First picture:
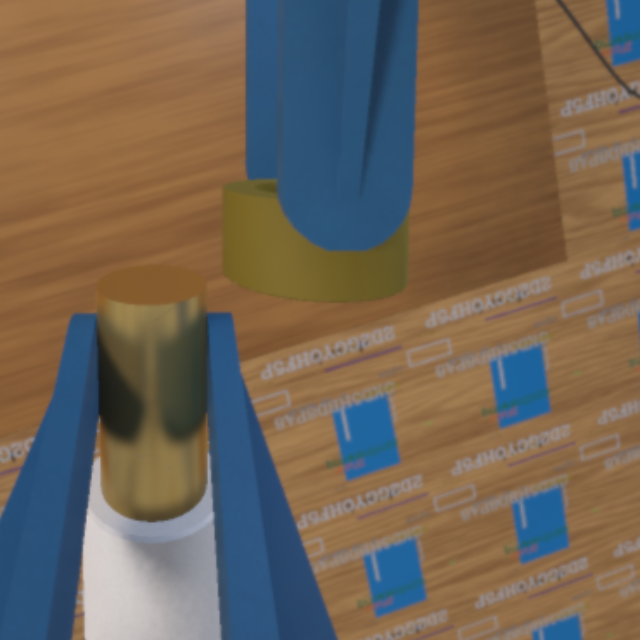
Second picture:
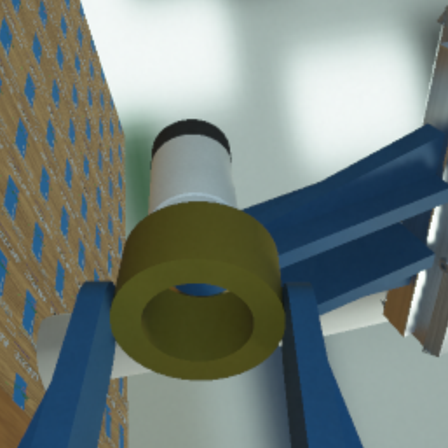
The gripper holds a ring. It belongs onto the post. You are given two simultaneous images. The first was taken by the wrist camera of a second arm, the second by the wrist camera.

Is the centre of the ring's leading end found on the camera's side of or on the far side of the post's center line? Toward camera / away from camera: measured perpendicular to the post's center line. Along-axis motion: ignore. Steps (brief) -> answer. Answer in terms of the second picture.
The second picture: leading end at (200, 261), post at (198, 345)
The first picture: leading end at (311, 273), post at (151, 283)
Let g be the gap along the axis, d the offset away from the second picture's camera, and s the offset to the right in the second picture
s ≈ 1.3 mm
In the second picture it looks -16.2 mm out along the axis: 0.8 g + 0.6 d = -16.2
In the first picture it looks 29.4 mm across the axis (right is positive): -1.0 d - 0.03 s = 29.4
Solving: g = 1.8 mm, d = -29.4 mm
Answer: camera's side
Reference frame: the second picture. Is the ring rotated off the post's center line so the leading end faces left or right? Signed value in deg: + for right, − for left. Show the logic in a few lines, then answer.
Leading end at (200, 261)
10 mm back along its center line: (198, 299)
If it were straight, that would be at (202, 299)
The difference has a component of 3.6 px left
At about 5.11 px/mm, that's 3.6 / 5.11 = 0.7 mm
Its back end leans asin(0.7 / 10) = 4° that way, so its leading end points right
Answer: 4
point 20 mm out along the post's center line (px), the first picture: (150, 177)
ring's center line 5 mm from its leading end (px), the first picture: (311, 246)
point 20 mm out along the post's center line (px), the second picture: (201, 430)
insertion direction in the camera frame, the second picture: [-0.06, -0.48, 0.87]
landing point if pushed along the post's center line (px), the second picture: (200, 255)
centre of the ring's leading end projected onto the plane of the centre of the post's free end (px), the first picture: (311, 283)
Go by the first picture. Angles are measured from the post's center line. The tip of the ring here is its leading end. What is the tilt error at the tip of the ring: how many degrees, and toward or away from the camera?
4° toward the camera
